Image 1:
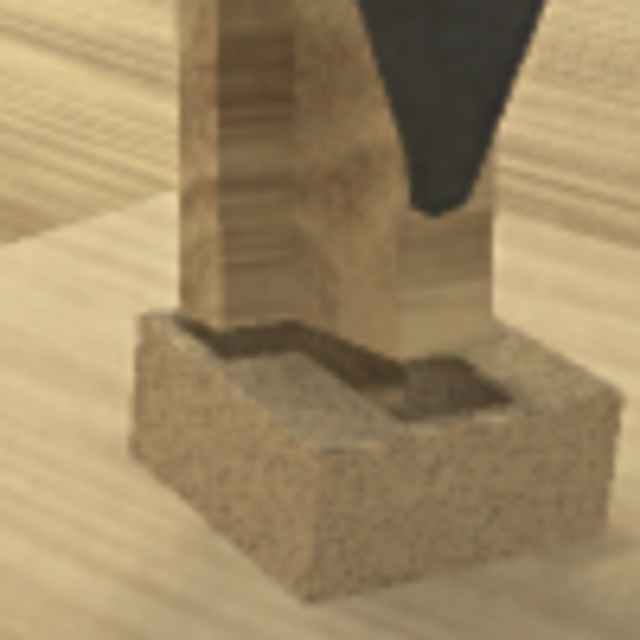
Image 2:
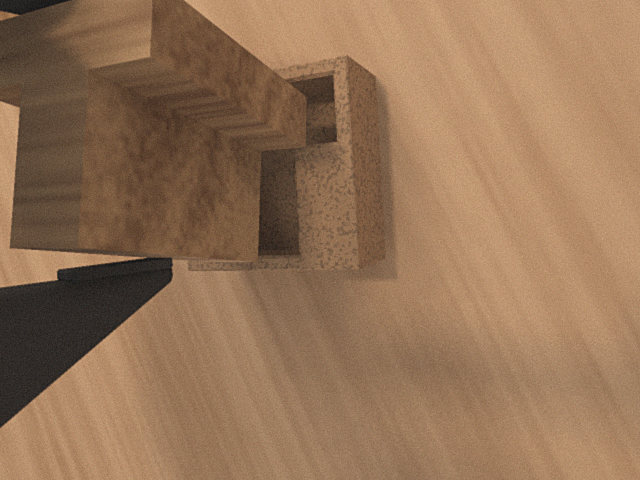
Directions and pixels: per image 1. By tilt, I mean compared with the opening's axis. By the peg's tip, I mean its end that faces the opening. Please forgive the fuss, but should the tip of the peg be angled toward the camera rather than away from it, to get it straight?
No

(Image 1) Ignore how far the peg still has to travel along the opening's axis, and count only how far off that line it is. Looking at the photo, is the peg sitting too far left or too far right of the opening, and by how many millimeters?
Too far left, 1.8 mm

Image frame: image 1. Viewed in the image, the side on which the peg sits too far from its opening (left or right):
Left

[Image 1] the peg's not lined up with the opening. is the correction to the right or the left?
to the right

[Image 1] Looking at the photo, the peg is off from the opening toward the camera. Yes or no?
Yes

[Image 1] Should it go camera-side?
No.

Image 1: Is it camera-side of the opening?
Yes.

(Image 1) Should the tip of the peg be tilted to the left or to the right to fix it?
The tip should be tilted to the left.

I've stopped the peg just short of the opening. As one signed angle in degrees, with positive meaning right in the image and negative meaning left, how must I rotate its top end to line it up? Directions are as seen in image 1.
5.7°
